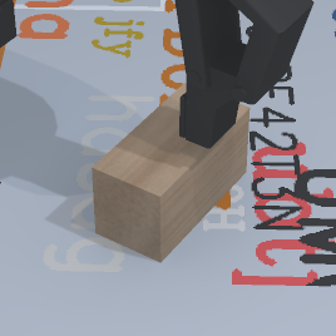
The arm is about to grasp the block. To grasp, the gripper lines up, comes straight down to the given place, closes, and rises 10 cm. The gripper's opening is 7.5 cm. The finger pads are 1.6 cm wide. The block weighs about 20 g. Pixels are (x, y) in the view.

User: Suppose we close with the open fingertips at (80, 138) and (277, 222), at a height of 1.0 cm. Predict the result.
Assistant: It's held firmly, and lifts cleanly.
